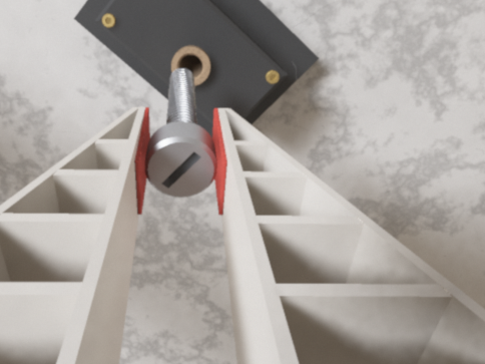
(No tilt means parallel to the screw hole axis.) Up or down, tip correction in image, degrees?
Down 9°
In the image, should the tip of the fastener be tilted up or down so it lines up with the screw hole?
down
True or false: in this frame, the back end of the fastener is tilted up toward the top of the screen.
False
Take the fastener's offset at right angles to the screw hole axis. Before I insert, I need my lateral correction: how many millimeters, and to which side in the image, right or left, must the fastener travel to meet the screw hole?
2.1 mm, right
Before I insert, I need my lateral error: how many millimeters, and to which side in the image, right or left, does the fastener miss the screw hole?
2.1 mm, left
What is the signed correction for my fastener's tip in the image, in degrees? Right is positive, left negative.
4°
